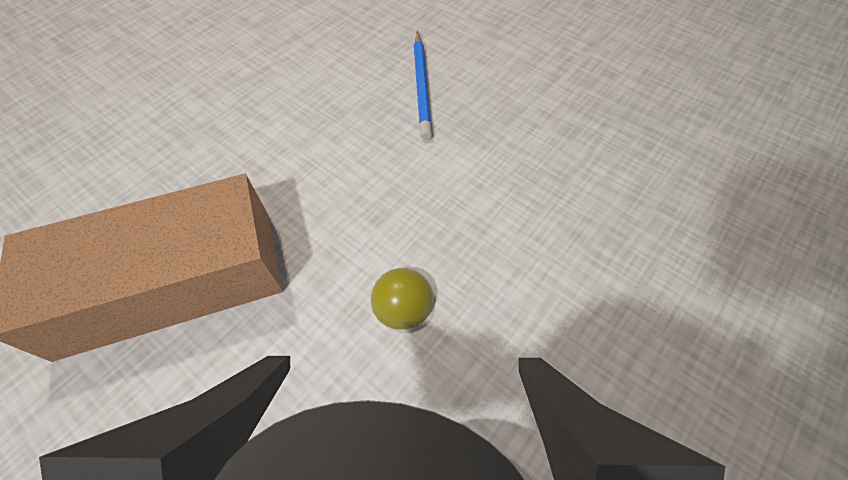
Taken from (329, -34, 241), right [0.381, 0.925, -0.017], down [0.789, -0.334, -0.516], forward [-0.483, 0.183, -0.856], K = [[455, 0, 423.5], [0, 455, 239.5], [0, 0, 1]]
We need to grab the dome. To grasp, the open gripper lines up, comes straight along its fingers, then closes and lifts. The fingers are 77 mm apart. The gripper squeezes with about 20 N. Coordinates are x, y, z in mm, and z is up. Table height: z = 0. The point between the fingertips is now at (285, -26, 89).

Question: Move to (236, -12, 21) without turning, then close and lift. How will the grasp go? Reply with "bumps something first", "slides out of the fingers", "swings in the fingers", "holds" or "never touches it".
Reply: never touches it
